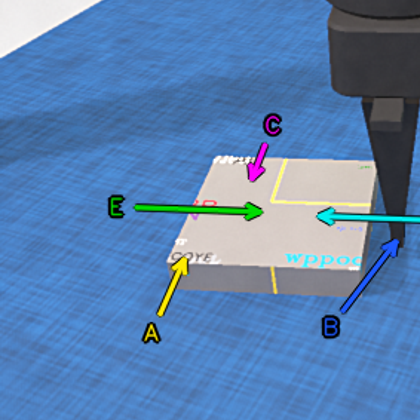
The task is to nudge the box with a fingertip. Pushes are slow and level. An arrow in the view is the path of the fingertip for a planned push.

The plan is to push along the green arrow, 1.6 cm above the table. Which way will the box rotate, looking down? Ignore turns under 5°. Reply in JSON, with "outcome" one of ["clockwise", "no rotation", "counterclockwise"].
{"outcome": "no rotation"}
